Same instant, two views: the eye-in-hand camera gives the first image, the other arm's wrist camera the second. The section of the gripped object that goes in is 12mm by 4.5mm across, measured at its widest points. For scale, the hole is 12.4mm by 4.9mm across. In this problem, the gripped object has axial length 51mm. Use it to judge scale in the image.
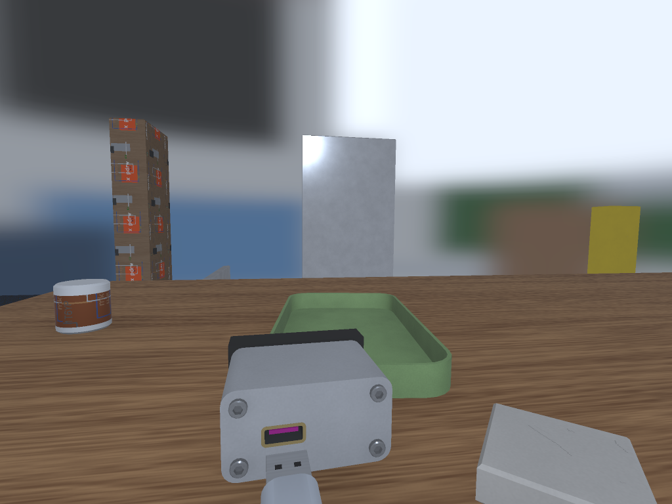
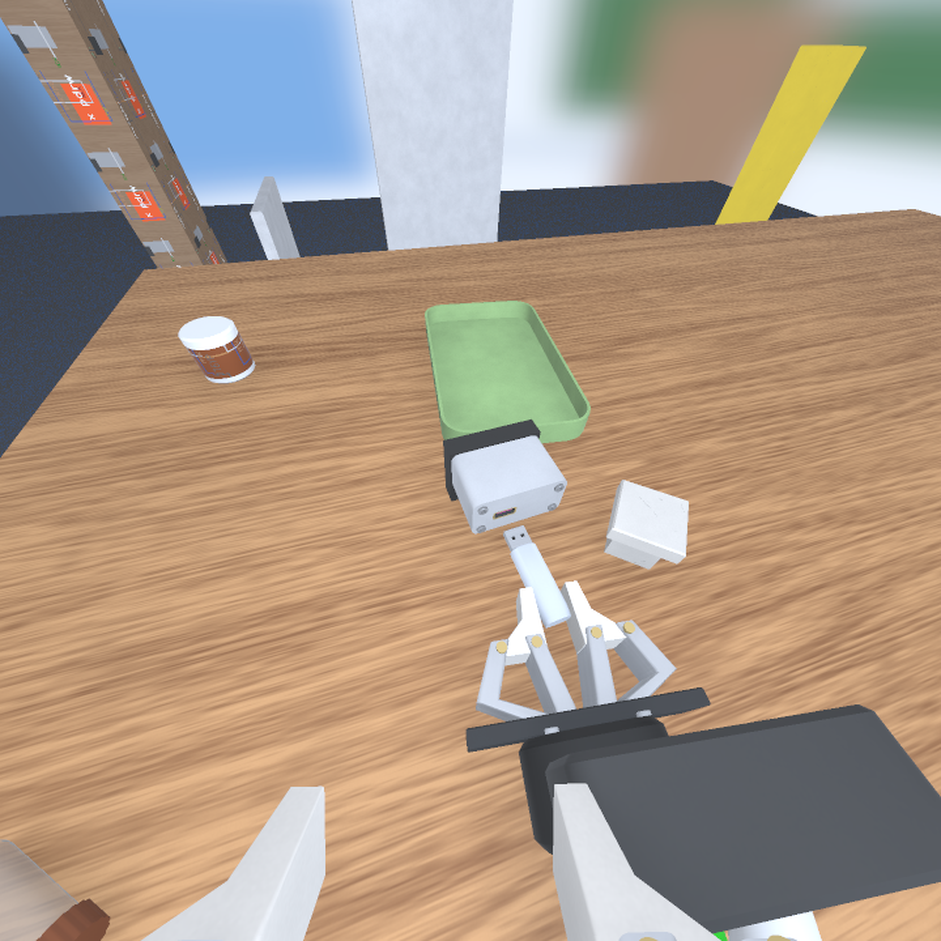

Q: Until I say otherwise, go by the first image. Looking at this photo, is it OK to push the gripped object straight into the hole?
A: Yes. It's lined up and straight, so slide it straight in.
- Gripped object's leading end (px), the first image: (286, 459)
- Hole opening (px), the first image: (283, 434)
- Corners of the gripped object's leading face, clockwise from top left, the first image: (265, 454), (306, 449), (306, 463), (265, 469)
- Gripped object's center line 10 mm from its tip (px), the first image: (289, 485)
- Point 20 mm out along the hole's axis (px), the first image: (288, 480)
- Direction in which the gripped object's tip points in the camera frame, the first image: [-0.22, -0.08, 0.97]
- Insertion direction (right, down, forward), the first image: [-0.22, -0.08, 0.97]
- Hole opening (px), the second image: (504, 513)
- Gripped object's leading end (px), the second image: (513, 529)
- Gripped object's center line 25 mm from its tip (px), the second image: (533, 570)
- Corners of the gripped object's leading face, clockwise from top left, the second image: (503, 531), (523, 524), (522, 528), (502, 535)
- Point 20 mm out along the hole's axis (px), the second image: (519, 543)
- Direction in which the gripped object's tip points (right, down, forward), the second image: [-0.34, -0.73, 0.59]
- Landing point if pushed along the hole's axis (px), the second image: (504, 513)
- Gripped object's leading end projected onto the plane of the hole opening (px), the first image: (284, 434)
